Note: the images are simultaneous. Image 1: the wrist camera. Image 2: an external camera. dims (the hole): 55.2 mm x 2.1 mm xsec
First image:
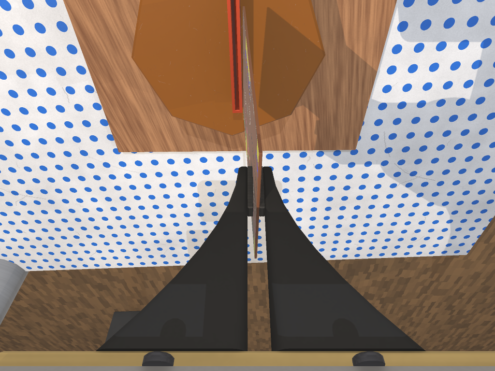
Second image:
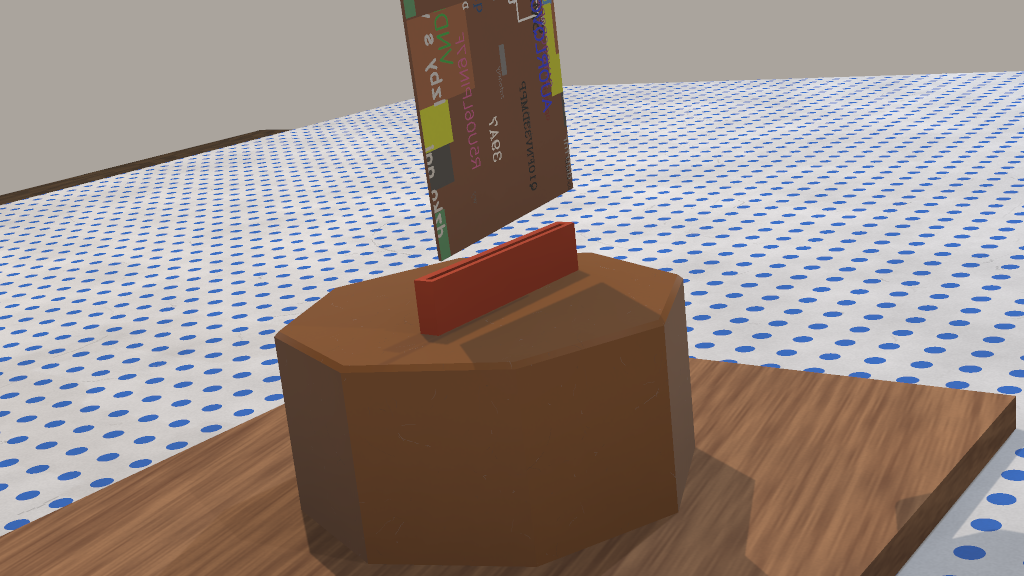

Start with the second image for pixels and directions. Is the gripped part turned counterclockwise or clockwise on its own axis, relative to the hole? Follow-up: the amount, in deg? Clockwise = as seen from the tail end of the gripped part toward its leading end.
1° clockwise
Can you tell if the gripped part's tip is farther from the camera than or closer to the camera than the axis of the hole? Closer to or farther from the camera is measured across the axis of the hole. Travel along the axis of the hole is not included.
Closer
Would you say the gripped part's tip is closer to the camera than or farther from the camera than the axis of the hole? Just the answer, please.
Closer
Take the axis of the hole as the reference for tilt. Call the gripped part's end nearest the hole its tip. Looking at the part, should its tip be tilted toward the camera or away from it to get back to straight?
toward
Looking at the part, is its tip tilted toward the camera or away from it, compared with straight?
away
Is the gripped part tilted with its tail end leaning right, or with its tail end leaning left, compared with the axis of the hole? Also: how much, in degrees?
1° left
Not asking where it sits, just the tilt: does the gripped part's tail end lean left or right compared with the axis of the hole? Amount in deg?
1° left
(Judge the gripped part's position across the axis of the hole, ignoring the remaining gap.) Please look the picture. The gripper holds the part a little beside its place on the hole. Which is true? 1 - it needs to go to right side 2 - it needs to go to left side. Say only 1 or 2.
2
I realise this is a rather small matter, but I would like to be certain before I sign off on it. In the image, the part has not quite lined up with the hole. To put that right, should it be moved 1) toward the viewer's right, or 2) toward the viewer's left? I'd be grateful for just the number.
2
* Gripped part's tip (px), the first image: [244, 66]
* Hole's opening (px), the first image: [235, 60]
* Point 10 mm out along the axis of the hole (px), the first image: [234, 69]
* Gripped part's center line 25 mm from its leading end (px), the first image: [246, 98]
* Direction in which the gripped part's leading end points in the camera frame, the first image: [-0.06, -0.77, 0.64]
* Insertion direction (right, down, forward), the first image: [0.00, -0.70, 0.72]
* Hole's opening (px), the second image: [499, 249]
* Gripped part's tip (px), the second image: [510, 222]
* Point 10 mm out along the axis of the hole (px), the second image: [494, 209]
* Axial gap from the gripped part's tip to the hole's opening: 7 mm
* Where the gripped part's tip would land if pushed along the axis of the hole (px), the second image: [513, 250]
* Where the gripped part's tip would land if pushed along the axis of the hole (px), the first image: [244, 60]
